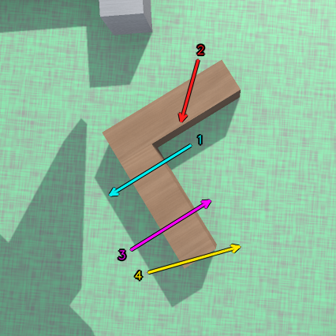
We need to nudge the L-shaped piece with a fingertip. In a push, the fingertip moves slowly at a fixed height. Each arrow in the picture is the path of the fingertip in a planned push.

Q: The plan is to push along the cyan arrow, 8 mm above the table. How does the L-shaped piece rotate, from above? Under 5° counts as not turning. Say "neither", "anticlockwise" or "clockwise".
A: neither
